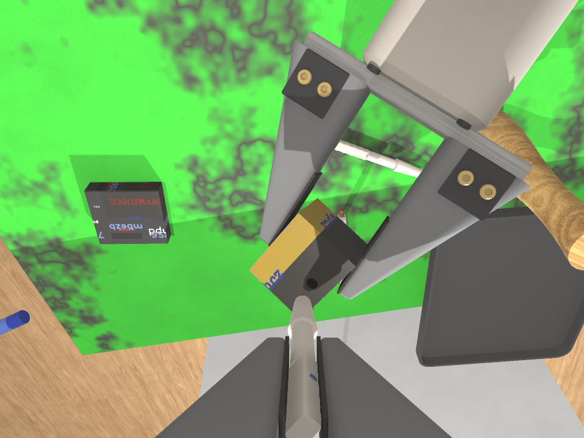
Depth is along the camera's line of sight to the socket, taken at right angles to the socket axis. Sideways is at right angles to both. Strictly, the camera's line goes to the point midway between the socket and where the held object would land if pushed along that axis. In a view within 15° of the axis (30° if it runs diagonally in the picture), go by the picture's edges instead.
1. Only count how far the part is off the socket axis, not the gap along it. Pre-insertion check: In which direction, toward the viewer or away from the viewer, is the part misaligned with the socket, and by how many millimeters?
Away from the viewer, 3 mm
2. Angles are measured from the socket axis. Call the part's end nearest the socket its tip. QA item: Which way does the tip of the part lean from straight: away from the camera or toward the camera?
The tip leans 18° away from the camera.
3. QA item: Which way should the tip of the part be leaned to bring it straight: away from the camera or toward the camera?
The tip should be leaned 18° toward the camera.
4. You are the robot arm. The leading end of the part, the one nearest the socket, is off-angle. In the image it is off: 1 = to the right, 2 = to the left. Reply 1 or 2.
2
